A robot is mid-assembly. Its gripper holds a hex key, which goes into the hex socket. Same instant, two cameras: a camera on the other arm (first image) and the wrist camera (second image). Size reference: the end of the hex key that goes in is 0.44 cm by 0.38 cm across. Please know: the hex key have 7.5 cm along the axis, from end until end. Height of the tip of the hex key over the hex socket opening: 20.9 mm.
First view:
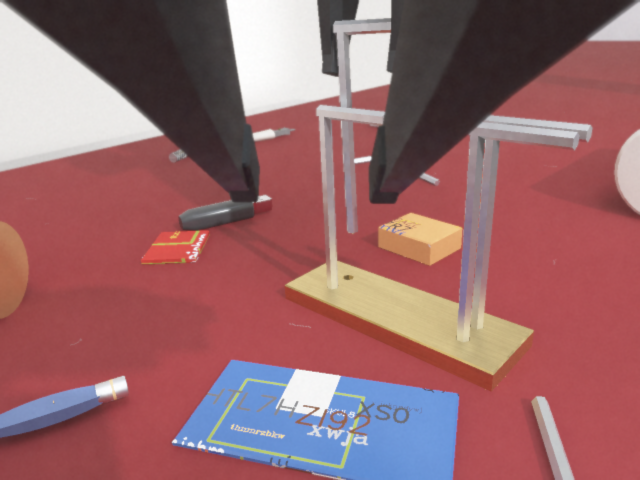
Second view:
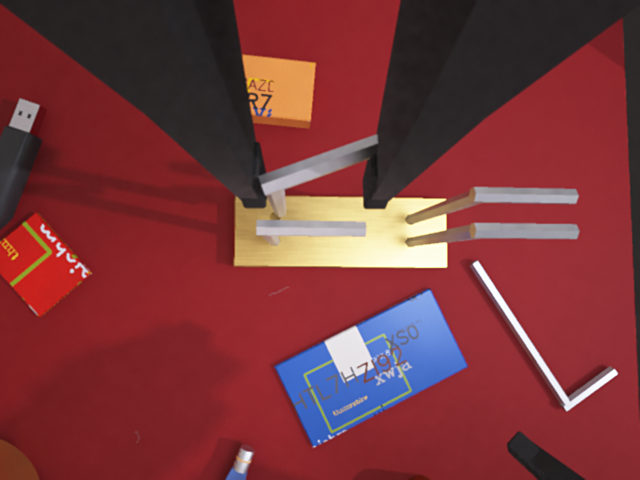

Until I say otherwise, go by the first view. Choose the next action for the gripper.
Twist the hex key 21° clockwise, as seen from its tail end. Move the hex key 2.3 mm left and 1.6 mm away from the camera. Then guide it straight in.
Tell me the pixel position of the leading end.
(352, 231)
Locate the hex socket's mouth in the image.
(348, 277)
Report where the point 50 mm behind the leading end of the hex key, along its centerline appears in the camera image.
(345, 99)
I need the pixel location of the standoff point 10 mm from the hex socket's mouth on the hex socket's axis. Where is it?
(347, 255)
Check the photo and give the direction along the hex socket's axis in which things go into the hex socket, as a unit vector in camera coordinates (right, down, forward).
[0.05, 0.91, 0.40]
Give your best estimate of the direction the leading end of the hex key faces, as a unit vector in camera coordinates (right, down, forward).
[0.07, 0.90, 0.43]
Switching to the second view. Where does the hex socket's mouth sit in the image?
(274, 217)
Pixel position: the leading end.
(280, 211)
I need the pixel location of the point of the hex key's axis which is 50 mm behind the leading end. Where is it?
(276, 195)
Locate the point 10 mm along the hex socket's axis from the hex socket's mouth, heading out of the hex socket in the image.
(274, 215)
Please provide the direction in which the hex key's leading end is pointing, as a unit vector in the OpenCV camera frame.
[-0.07, 0.01, 1.00]
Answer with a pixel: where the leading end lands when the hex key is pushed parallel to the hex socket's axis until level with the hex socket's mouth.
(281, 217)
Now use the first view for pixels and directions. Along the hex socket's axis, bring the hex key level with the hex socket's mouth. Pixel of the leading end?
(353, 279)
